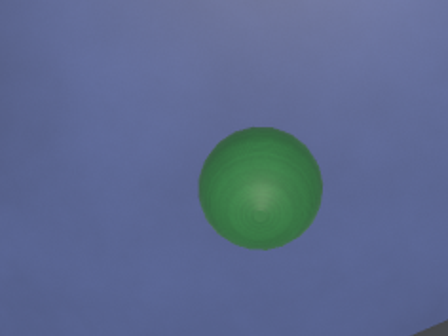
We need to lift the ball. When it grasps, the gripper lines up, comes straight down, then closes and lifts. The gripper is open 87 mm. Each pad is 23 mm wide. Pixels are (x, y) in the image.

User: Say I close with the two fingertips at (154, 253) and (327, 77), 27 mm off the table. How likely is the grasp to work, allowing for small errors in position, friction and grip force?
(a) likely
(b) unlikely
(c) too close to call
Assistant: c
